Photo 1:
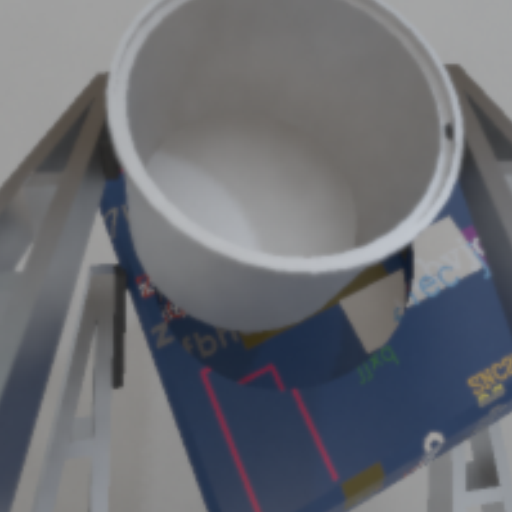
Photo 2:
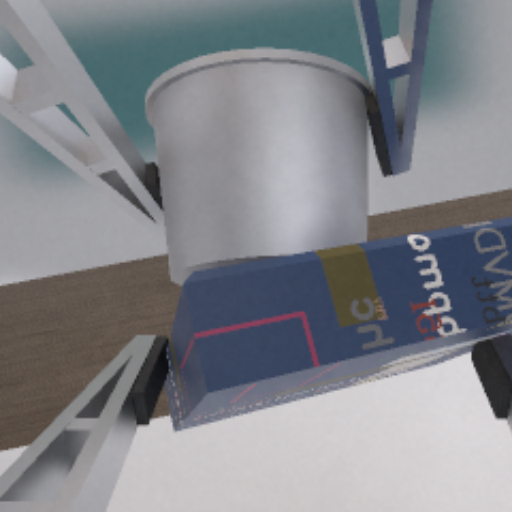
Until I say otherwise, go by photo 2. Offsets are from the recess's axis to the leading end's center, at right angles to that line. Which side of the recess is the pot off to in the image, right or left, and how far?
Left, 5.6 mm
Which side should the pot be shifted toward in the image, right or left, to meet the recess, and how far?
Right, 5.6 mm
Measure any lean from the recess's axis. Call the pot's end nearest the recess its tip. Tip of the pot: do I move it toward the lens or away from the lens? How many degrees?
Toward the lens, 4°
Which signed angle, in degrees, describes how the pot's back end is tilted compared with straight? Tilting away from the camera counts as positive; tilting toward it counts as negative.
-4°
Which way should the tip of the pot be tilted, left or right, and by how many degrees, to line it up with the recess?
Right, 11 degrees
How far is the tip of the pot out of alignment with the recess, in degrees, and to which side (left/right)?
11 degrees, left
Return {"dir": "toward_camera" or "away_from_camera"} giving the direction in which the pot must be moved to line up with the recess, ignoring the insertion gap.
{"dir": "toward_camera"}
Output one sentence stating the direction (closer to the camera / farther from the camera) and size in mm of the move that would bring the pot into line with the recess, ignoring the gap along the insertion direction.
Move it 4.2 mm closer to the camera.
